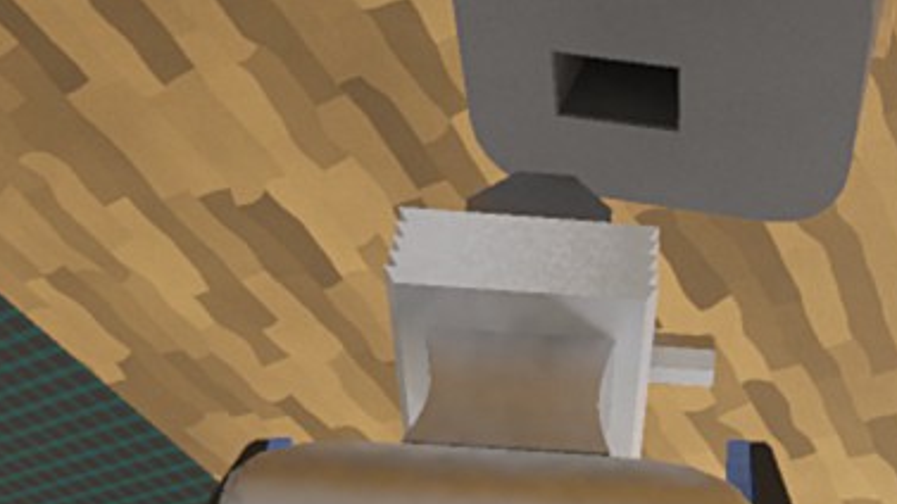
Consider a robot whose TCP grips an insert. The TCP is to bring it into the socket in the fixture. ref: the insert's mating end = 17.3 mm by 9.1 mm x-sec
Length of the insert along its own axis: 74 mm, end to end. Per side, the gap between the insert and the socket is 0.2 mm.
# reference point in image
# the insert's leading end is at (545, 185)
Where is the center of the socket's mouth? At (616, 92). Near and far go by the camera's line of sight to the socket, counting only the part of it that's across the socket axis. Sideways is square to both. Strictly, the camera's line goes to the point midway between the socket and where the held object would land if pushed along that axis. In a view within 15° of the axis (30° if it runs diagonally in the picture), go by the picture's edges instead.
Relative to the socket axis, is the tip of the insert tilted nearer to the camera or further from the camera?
Further
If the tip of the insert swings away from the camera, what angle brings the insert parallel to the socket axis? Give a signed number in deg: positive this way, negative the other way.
-6.5
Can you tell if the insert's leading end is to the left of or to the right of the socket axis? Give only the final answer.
Left
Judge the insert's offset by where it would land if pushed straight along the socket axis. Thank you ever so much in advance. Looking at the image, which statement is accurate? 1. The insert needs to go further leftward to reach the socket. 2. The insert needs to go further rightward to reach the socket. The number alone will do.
2
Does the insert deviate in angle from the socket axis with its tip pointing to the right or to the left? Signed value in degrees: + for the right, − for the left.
-10.7
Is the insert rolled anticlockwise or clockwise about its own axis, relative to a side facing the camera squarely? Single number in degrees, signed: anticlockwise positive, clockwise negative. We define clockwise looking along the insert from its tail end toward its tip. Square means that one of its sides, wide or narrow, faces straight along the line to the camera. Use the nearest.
5.3
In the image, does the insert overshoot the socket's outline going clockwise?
Yes.
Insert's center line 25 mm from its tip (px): (529, 315)
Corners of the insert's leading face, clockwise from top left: (517, 171), (574, 175), (573, 200), (517, 195)
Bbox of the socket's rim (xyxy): [553, 53, 677, 129]
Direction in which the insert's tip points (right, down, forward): [0.01, -0.75, 0.66]
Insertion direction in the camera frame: [0.22, -0.75, 0.63]
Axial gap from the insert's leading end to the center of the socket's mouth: 24 mm
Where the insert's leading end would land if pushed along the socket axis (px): (594, 84)
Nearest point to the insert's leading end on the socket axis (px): (570, 193)
